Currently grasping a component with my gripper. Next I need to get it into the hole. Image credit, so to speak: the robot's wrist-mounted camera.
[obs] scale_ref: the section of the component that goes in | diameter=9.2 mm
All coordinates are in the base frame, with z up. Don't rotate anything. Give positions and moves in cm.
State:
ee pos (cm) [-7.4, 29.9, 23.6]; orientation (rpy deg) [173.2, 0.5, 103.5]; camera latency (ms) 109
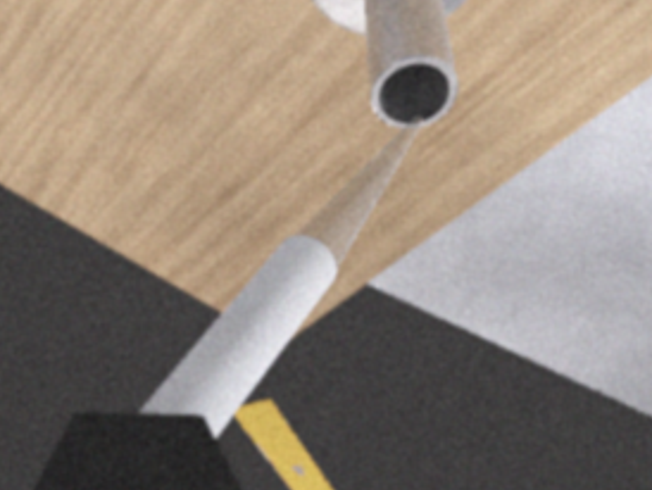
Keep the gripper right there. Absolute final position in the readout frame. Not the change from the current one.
[-7.4, 29.9, 23.6]
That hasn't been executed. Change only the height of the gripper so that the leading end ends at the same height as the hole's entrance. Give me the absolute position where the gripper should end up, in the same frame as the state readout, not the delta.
[-7.4, 29.9, 22.5]
